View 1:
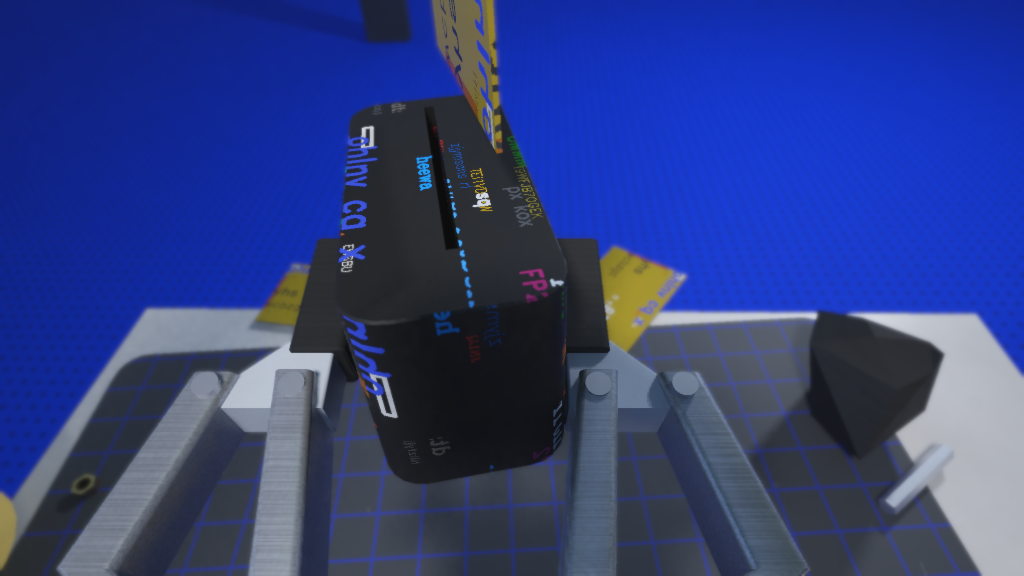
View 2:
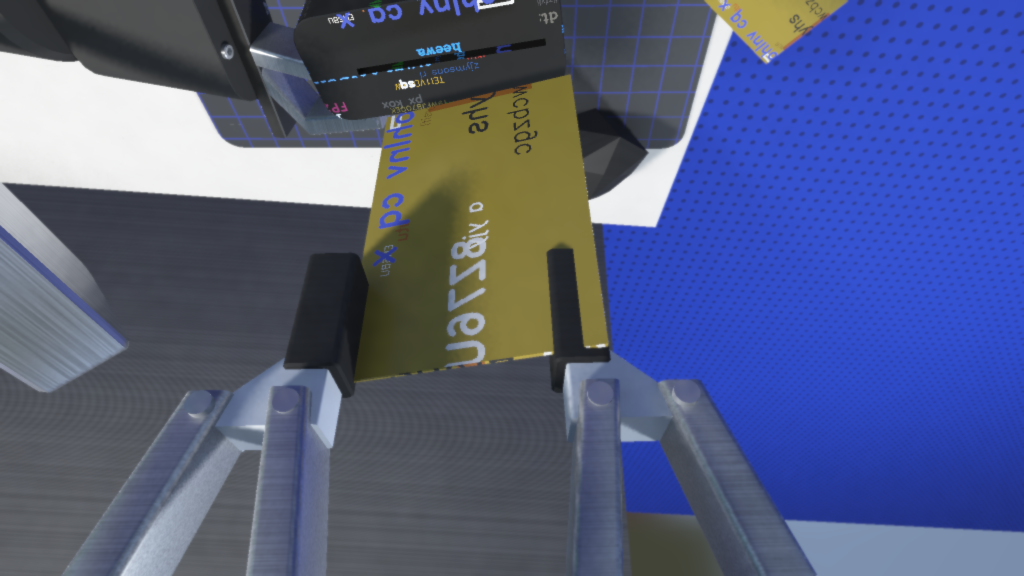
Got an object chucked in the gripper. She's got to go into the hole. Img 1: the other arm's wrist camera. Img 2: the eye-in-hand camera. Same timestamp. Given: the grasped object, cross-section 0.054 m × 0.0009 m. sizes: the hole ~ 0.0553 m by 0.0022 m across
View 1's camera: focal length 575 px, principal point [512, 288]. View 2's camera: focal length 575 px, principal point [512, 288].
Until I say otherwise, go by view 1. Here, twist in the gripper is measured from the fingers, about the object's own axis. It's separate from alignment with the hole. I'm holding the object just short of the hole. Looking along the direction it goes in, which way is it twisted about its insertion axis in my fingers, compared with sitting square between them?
Counterclockwise
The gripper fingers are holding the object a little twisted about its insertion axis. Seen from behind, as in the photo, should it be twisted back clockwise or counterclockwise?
Clockwise
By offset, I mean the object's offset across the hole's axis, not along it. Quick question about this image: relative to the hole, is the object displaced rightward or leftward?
It's displaced rightward.
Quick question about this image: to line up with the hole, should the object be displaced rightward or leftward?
It should be displaced leftward.
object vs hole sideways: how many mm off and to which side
6 mm, right
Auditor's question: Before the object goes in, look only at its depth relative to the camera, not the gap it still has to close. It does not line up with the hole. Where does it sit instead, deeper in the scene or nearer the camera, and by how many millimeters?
Deeper in the scene, 7 mm
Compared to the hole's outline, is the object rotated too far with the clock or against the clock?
against
